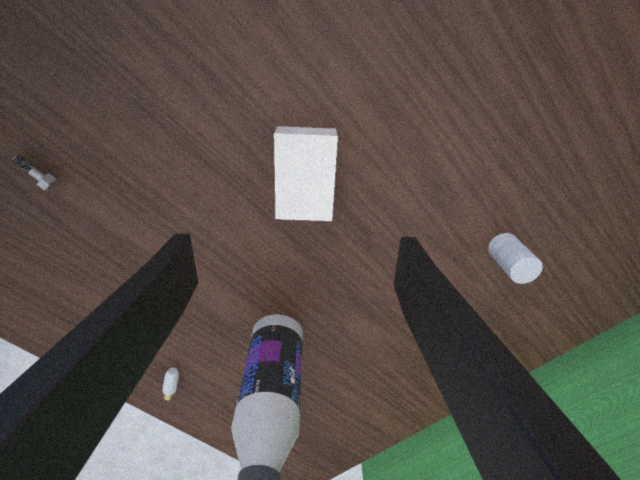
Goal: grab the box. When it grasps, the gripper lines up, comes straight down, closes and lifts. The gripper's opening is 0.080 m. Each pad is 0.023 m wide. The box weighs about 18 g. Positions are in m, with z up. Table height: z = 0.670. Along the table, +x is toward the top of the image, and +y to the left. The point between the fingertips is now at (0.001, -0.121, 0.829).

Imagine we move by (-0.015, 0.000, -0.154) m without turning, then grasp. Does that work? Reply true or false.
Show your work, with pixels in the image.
Open fingertips: (255, 172) and (356, 174)
Their height above the table: 0.005 m
Way in: clear.
The fingers overlap it by 0.019 m from their tips.
Width at the pads: 0.044 m
Once gripped, the pads press on it head-on.
Weight: about 18 g
Center of mass: (305, 174), 0.002 m horizontally from the middle of where it's gripped
The pads can hold that.
Answer: true

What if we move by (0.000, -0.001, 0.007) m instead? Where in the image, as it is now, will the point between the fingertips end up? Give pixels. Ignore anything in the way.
(296, 271)

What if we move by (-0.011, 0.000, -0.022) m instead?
(299, 256)

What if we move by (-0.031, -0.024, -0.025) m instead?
(348, 287)

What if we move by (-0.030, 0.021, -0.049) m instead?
(263, 260)
